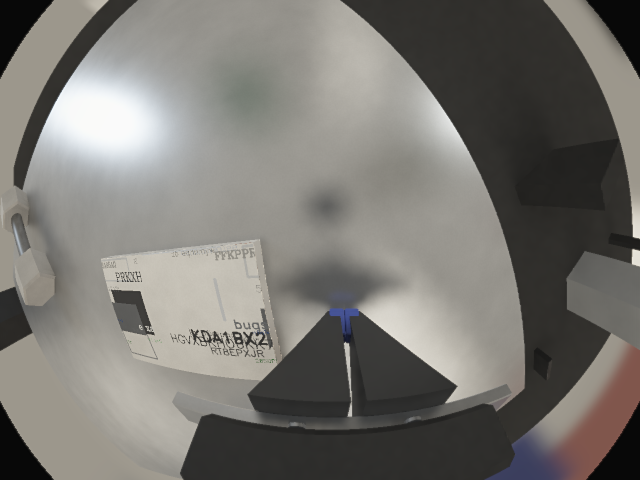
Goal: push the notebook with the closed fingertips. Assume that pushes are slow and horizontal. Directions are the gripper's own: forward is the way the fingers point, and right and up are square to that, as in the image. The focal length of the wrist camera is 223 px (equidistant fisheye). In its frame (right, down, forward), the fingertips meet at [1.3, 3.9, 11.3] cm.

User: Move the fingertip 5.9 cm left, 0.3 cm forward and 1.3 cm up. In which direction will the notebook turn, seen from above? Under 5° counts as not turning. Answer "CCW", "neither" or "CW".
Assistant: CCW
